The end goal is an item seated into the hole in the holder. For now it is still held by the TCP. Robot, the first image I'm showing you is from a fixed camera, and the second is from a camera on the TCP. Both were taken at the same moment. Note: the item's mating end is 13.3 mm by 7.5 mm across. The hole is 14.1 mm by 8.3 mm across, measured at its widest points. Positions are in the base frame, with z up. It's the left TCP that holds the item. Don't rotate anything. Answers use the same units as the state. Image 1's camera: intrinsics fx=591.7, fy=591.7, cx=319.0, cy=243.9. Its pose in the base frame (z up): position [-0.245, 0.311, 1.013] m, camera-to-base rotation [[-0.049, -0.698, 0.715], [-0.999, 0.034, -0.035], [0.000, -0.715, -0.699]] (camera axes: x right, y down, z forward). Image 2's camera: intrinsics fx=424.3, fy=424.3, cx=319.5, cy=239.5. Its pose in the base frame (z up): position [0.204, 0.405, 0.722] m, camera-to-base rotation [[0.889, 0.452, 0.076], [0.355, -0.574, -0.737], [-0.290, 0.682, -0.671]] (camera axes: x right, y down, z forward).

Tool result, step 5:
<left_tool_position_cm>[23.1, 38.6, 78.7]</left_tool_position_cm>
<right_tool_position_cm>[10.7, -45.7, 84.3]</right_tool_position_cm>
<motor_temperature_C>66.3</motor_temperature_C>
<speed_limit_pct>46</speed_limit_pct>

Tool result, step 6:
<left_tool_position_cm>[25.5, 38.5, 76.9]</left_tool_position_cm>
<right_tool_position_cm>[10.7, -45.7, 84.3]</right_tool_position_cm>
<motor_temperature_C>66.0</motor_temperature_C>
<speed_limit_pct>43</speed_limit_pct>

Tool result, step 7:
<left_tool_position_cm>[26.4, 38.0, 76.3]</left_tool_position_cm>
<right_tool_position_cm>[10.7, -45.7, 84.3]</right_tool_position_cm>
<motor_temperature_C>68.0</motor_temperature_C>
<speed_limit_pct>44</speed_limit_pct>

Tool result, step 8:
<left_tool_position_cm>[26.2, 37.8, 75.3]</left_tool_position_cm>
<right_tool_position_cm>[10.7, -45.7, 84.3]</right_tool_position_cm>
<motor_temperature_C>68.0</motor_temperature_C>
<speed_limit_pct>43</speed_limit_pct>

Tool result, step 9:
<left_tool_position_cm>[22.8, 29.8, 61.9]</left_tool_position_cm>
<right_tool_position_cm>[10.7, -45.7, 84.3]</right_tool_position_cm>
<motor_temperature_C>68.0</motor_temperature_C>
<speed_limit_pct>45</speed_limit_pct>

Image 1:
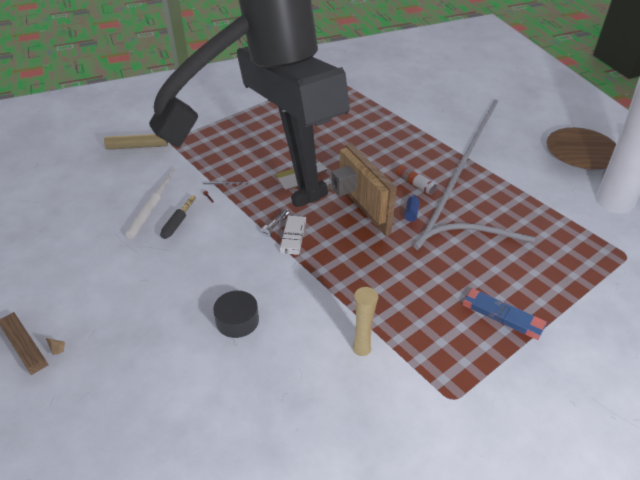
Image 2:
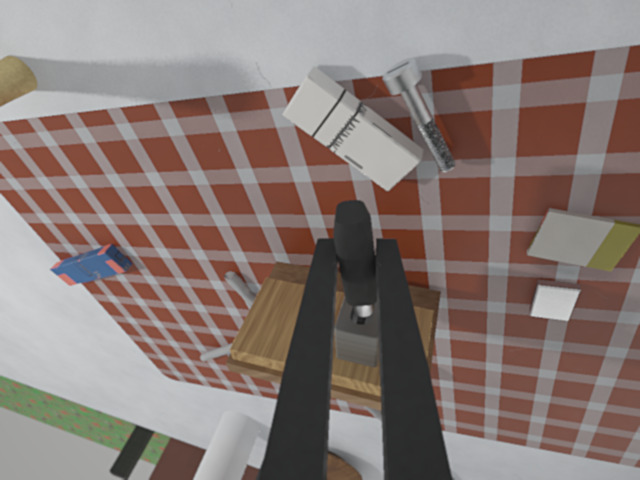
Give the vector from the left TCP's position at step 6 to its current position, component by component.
[-2.7, -8.7, -15.0]
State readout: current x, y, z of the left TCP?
[22.8, 29.8, 61.9]
